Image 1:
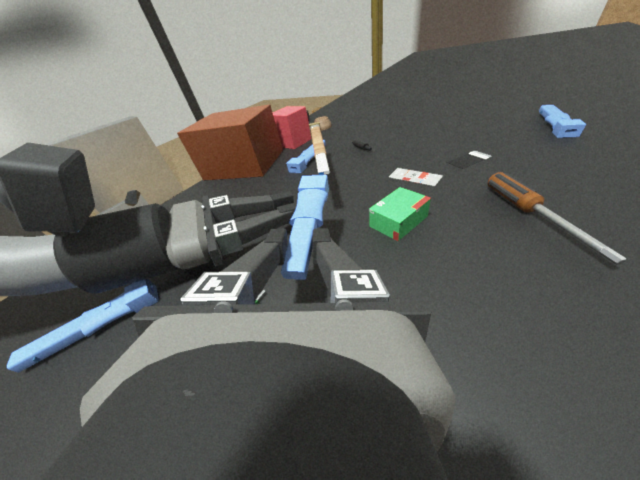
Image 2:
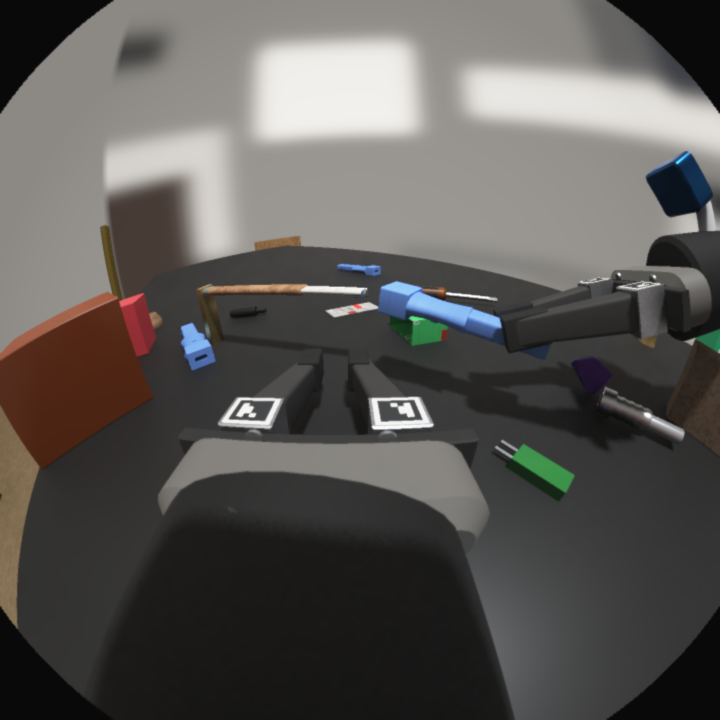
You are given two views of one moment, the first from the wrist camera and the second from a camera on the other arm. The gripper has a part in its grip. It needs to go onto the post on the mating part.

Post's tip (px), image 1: (323,172)
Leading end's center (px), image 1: (315,182)
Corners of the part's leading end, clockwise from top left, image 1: (301,175), (327,174), (329,189), (305,190)
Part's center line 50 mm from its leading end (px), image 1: (304,228)
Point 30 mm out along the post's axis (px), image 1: (327,190)
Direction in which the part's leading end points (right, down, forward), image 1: [0.13, -0.76, 0.63]
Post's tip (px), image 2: (363,292)
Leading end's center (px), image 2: (387,296)
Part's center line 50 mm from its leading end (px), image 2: (479,323)
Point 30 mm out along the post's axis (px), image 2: (415,295)
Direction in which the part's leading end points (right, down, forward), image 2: [-0.85, -0.33, 0.41]
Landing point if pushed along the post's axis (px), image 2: (358,294)
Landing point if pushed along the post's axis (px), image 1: (314,173)
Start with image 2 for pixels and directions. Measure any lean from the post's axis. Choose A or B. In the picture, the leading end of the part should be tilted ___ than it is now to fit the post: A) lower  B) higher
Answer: A
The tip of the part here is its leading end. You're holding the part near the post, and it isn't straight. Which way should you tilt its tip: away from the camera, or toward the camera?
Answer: toward
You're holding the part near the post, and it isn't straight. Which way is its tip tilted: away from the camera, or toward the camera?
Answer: away
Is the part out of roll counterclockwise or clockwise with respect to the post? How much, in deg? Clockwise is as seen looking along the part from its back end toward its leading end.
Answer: Clockwise, 1.6 degrees
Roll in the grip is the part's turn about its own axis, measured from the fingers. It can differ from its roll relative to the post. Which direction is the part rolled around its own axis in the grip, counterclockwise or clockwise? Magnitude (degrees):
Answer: Counterclockwise, 9.2 degrees
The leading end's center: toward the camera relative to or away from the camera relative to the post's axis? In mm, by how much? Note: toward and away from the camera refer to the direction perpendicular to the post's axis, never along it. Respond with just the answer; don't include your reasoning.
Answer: Toward, 7.9 mm
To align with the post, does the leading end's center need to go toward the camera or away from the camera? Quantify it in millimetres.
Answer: Away, 7.9 mm
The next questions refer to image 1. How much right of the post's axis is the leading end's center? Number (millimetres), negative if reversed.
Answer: -8.0
